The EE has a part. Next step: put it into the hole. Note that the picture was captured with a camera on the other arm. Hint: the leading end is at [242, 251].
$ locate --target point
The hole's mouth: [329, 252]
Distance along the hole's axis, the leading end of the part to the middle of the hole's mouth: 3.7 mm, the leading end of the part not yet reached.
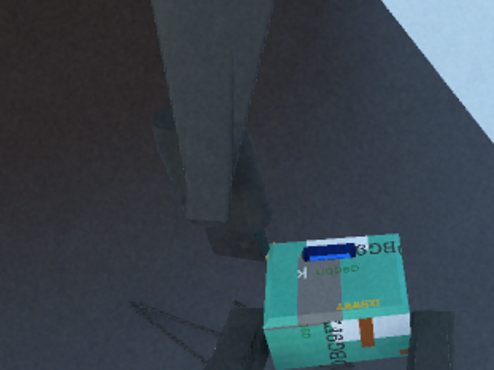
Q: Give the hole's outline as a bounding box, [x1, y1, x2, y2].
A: [303, 242, 356, 261]
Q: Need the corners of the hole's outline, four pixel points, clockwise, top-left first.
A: [303, 246], [355, 242], [356, 257], [303, 261]
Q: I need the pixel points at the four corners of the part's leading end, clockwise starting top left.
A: [221, 240], [270, 248], [263, 262], [213, 254]
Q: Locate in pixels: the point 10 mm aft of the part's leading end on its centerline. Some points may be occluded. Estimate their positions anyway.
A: [232, 222]
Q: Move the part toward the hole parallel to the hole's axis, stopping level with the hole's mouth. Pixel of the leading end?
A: [245, 262]
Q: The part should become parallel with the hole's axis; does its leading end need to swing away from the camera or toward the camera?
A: toward
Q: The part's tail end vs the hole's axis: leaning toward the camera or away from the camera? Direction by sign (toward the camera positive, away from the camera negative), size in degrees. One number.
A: +4
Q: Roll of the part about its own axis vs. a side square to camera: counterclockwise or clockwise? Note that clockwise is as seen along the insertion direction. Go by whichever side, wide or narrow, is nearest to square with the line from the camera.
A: clockwise
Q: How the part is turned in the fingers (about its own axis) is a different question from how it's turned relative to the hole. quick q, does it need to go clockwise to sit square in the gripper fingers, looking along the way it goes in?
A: no
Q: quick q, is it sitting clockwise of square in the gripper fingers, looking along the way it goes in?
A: yes
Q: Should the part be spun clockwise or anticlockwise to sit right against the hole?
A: anticlockwise
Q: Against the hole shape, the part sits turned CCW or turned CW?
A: CW
